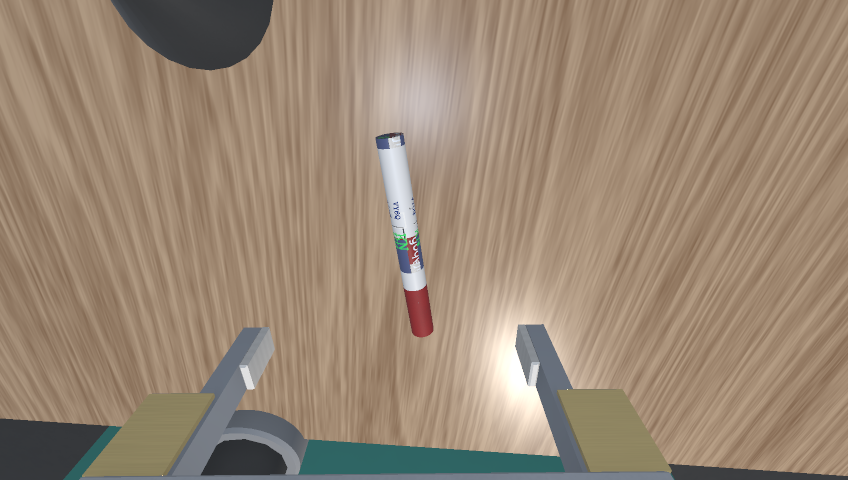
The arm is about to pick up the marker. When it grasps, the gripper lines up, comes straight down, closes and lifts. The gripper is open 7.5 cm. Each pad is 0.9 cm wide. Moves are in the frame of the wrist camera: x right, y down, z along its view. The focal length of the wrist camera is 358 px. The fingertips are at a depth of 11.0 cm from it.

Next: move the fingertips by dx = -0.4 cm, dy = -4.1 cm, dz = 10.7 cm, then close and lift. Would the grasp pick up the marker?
No

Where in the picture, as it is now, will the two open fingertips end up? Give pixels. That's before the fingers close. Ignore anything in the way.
[340, 222] and [464, 220]

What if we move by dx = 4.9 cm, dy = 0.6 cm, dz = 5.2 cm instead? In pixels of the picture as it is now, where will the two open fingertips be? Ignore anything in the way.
[428, 320] and [594, 318]

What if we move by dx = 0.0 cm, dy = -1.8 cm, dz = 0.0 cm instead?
[272, 278] and [516, 275]

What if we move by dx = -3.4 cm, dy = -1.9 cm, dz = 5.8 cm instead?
[252, 264] and [412, 262]

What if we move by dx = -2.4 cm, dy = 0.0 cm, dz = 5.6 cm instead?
[272, 304] and [433, 302]

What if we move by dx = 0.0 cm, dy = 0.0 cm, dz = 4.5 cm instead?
[316, 309] and [489, 307]

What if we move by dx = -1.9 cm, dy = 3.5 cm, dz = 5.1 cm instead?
[278, 384] and [445, 383]
